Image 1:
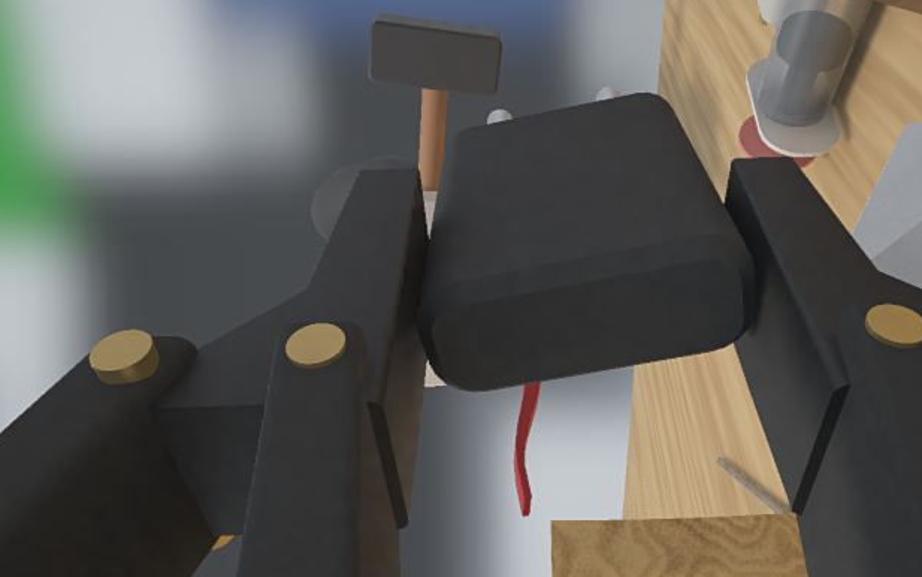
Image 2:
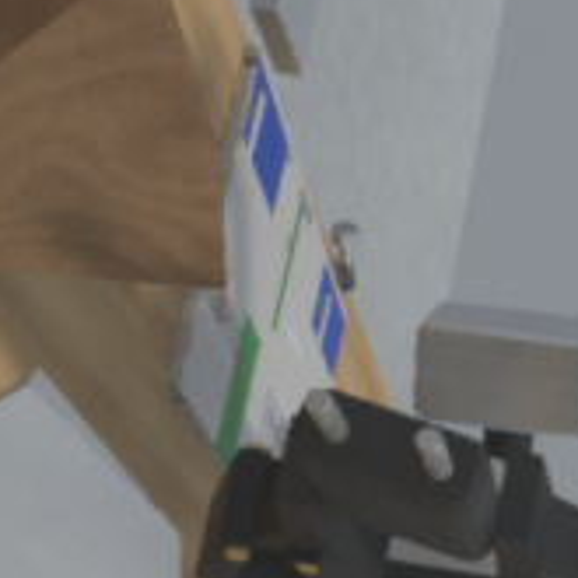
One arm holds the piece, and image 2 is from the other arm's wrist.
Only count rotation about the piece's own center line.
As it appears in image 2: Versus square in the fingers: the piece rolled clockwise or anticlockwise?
clockwise
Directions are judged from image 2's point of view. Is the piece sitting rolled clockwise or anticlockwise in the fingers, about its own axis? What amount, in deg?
clockwise, 10 degrees
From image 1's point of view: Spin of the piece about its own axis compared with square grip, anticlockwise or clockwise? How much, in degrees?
anticlockwise, 10 degrees
